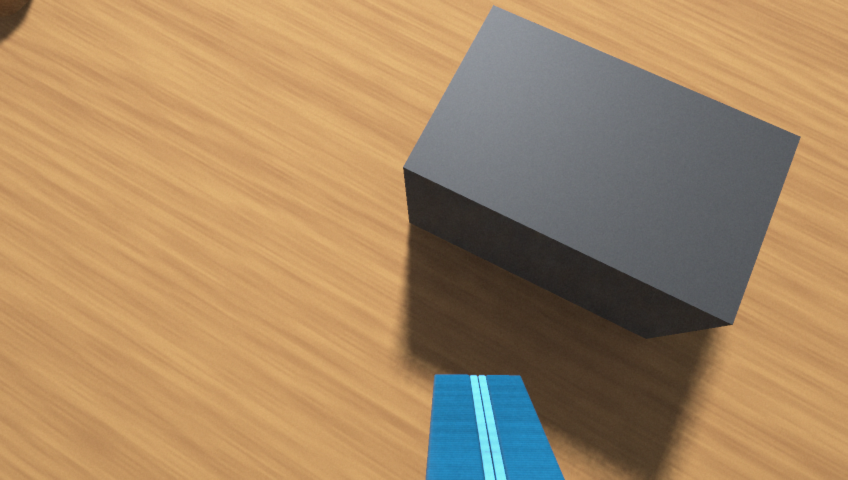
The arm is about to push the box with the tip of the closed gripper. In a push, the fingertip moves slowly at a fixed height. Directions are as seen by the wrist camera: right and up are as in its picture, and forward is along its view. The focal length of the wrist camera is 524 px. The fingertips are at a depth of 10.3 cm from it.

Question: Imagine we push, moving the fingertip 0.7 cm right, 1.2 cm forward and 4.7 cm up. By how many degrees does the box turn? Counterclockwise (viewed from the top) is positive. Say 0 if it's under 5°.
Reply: -24

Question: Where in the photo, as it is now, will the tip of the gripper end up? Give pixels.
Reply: (503, 181)

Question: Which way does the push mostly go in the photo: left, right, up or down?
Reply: up

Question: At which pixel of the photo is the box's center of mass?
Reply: (576, 186)
